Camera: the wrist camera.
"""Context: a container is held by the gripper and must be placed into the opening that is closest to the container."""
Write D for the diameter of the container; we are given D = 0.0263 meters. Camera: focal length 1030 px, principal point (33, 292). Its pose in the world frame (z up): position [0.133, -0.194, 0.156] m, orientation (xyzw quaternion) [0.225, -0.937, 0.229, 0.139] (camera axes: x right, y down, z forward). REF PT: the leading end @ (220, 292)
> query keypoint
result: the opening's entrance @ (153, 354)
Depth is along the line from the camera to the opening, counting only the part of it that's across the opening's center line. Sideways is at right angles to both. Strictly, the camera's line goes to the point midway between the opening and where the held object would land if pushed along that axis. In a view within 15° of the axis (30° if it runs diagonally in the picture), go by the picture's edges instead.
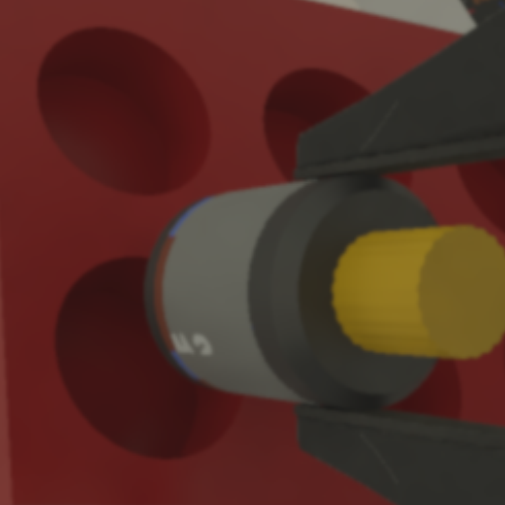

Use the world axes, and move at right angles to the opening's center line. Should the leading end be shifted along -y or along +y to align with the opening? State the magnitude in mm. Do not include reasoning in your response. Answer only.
+y, 9 mm
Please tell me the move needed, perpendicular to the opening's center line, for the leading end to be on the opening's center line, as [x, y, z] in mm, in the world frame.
[3.4, 9.3, 0.0]
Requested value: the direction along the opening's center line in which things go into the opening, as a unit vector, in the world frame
[0.00, 0.00, -1.00]
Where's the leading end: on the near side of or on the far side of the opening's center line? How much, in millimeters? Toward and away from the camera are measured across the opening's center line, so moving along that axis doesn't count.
Far side, 10 mm
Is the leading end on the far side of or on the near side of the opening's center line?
Far side
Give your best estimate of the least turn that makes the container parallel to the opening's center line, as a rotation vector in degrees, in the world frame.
[18, 12, 0]
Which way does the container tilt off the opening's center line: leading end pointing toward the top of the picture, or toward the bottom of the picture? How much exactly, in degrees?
Up, 19.5 deg
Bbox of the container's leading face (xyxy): [149, 210, 287, 373]
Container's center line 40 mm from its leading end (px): (451, 292)
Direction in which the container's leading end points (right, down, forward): [-0.41, 0.00, 0.91]
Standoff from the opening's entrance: 8 mm
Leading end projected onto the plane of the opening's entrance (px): (192, 311)
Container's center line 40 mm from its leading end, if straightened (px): (423, 148)
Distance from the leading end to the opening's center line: 10 mm
